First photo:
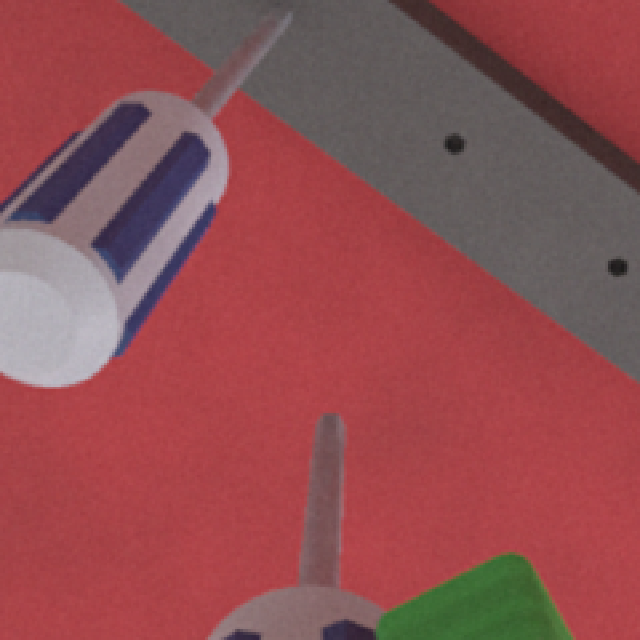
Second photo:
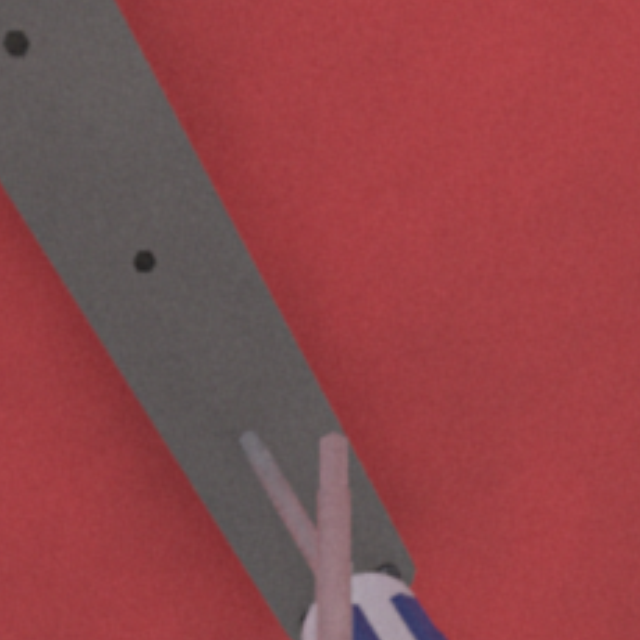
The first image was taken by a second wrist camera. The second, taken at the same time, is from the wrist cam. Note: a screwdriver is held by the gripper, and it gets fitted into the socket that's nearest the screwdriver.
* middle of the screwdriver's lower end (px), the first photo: (330, 425)
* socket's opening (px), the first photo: (454, 144)
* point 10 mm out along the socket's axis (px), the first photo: (446, 166)
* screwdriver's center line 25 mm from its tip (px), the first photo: (325, 493)
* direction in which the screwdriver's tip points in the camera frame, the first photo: [-0.03, -0.28, 0.96]
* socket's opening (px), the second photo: (144, 261)
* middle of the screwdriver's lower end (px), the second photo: (333, 445)
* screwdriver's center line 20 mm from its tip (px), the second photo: (333, 549)
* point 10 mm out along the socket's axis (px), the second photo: (156, 282)
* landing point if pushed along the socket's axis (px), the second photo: (188, 236)
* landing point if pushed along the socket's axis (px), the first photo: (425, 177)

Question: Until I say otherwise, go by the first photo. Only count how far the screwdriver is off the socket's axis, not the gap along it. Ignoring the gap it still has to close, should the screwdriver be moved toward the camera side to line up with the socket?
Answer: Yes

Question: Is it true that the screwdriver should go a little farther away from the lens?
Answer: No

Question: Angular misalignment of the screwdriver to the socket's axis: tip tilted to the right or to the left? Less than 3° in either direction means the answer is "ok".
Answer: left

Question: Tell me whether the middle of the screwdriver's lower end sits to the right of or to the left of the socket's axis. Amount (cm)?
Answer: 0.3 cm left

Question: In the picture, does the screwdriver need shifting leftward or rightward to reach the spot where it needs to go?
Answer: It needs shifting rightward.

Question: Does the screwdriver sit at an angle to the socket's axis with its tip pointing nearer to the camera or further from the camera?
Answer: further

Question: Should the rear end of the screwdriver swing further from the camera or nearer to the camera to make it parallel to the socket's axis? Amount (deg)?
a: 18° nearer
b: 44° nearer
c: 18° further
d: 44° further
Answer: c

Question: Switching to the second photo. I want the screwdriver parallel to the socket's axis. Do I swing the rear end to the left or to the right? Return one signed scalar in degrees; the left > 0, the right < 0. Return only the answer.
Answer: -16
